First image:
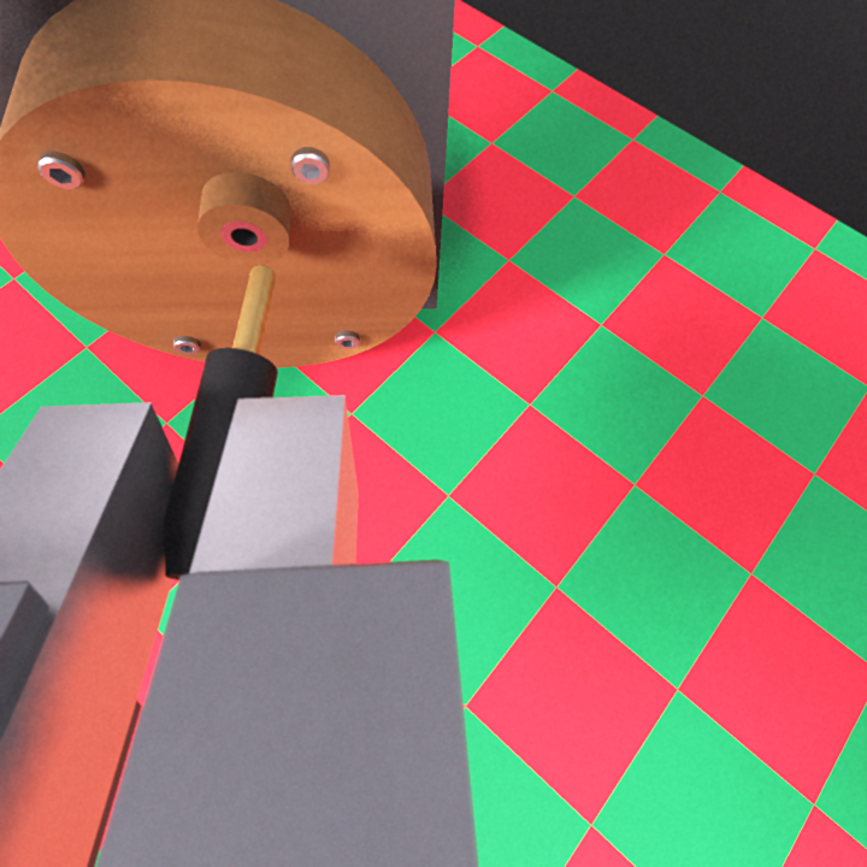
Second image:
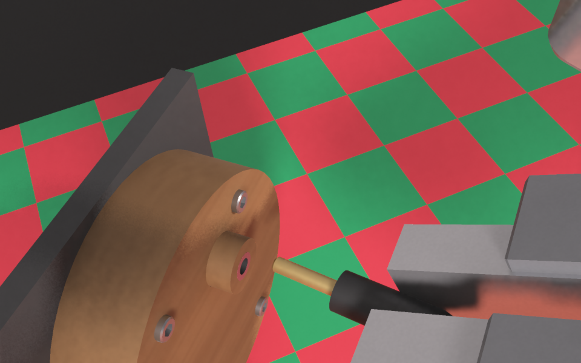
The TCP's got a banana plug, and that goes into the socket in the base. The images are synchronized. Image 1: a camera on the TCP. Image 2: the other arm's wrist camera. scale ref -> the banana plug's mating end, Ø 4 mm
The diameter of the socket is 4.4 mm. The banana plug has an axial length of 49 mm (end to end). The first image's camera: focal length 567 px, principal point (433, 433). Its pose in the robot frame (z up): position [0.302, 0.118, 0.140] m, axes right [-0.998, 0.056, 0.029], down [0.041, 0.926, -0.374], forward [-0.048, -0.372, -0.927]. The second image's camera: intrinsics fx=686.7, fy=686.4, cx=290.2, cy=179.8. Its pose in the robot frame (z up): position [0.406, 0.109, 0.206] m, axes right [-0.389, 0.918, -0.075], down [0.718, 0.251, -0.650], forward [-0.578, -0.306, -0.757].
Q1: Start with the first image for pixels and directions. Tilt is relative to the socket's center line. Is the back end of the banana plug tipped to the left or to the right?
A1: left
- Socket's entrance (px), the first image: (244, 237)
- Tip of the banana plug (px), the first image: (264, 271)
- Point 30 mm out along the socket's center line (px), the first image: (230, 399)
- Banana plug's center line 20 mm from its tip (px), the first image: (239, 378)
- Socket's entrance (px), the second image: (243, 266)
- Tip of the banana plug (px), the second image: (274, 263)
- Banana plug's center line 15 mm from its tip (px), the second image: (328, 285)
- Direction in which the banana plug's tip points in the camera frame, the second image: [-0.86, -0.31, 0.40]
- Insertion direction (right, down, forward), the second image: [-0.92, -0.25, 0.31]
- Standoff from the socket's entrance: 7 mm
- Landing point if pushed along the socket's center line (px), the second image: (250, 255)
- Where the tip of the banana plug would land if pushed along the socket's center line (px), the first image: (266, 237)
